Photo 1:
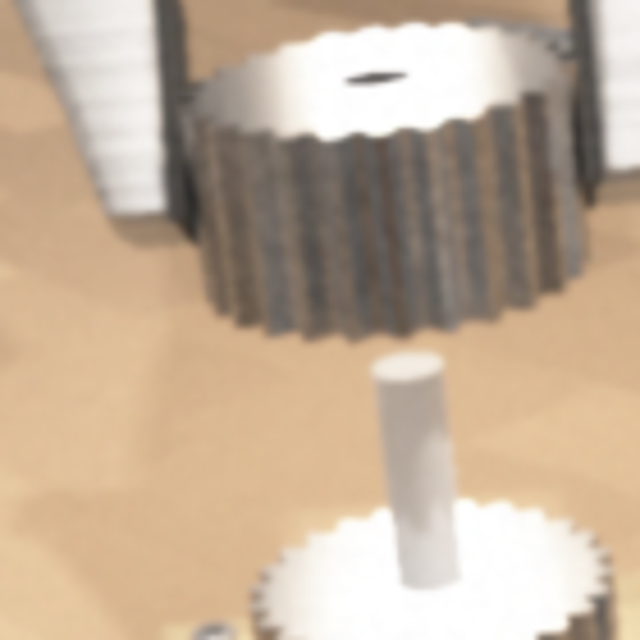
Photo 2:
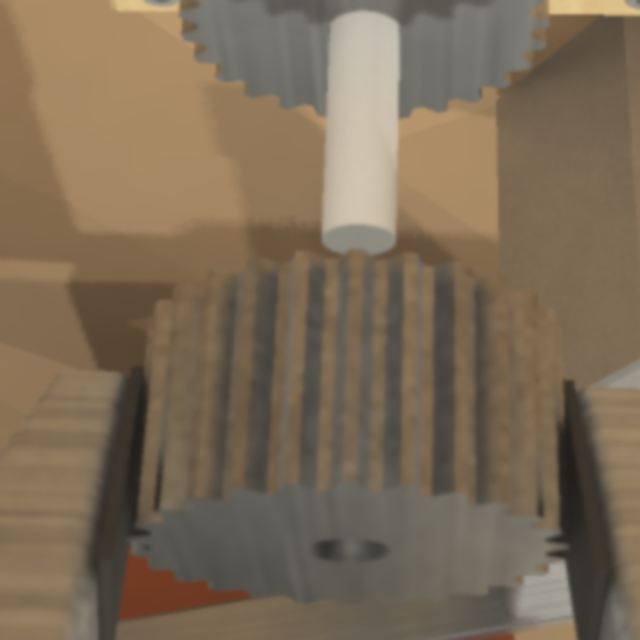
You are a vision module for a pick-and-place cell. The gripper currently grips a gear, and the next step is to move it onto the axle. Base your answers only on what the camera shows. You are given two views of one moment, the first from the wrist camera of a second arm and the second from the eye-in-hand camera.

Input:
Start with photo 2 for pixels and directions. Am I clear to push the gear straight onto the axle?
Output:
Yes. It's lined up and straight, so push it straight on.
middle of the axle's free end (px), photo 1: [407, 366]
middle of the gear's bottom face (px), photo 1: [397, 274]
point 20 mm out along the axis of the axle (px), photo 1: [380, 111]
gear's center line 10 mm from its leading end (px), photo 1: [383, 146]
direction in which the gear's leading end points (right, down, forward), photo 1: [0.11, 0.91, 0.41]
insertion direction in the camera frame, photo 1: [0.10, 0.91, 0.40]
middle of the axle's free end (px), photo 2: [358, 240]
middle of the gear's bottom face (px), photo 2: [356, 335]
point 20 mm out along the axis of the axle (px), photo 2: [351, 512]
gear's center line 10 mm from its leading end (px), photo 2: [351, 474]
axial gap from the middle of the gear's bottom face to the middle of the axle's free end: 7 mm
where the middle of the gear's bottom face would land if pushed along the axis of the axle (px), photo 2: [358, 240]
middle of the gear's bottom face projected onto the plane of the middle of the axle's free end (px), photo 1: [407, 366]
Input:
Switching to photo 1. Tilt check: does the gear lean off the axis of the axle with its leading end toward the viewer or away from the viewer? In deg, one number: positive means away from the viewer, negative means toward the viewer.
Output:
0.1
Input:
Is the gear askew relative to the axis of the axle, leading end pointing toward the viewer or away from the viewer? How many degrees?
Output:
0.1 degrees away
